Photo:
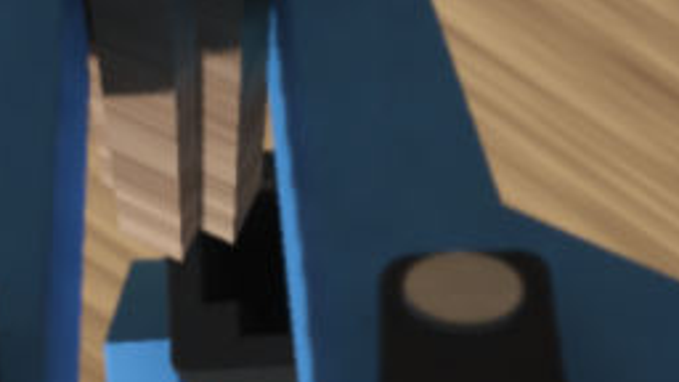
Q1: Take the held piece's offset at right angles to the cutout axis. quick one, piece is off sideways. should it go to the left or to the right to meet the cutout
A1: to the right
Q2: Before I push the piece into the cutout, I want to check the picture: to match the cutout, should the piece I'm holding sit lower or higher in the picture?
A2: lower
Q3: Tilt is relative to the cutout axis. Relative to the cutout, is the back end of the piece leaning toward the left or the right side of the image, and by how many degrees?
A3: Toward the right side, 8 degrees
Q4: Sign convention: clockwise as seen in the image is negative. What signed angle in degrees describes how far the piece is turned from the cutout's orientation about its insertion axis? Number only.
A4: -27
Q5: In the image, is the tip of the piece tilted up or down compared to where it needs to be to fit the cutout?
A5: down
